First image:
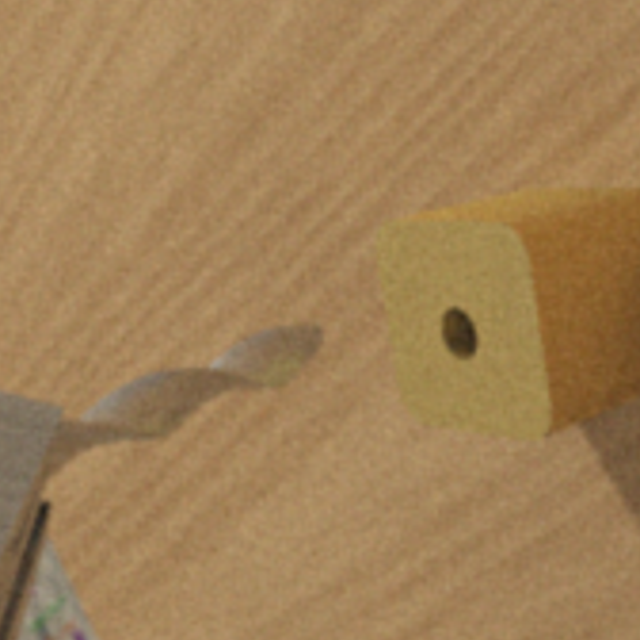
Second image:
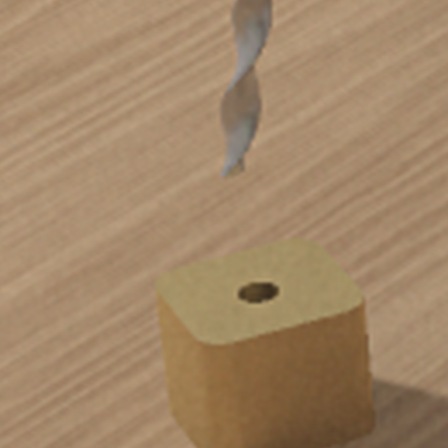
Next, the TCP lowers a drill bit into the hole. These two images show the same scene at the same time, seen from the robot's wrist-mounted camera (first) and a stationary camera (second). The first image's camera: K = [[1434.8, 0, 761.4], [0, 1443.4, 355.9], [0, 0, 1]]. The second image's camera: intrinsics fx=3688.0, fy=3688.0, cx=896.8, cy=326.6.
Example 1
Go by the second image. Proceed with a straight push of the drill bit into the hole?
Not yet. Swing the drill bit's back end 12° left and 2° closer to the camera, pivoting on its leading end. Move the drill bit 2.0 mm right and 3.6 mm closer to the camera. Then guide it straight in.
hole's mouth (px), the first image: (459, 334)
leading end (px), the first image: (309, 344)
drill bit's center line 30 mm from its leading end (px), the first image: (91, 432)
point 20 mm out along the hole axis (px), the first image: (326, 376)
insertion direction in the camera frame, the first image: [0.61, -0.26, 0.75]
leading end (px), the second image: (233, 170)
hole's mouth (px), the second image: (258, 292)
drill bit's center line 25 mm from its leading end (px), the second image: (250, 27)
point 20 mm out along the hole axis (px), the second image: (247, 184)
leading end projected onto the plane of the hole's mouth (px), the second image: (245, 282)
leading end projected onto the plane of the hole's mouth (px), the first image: (450, 302)

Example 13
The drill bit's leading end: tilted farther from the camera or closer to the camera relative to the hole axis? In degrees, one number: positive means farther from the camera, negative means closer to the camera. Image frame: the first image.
11
